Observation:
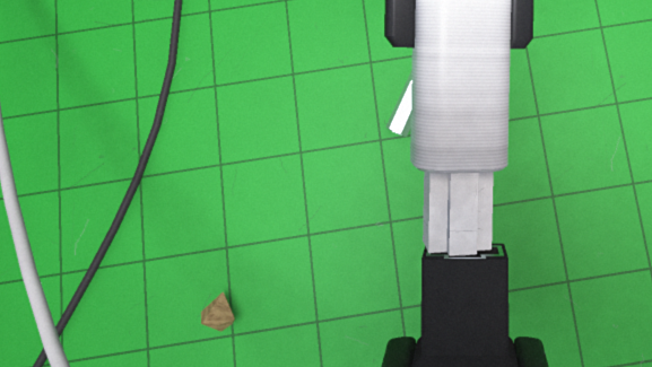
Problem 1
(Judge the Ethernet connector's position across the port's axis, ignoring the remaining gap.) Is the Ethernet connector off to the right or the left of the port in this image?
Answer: The left
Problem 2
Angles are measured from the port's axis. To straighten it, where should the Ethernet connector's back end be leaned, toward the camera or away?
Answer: It should be leaned away from the camera.
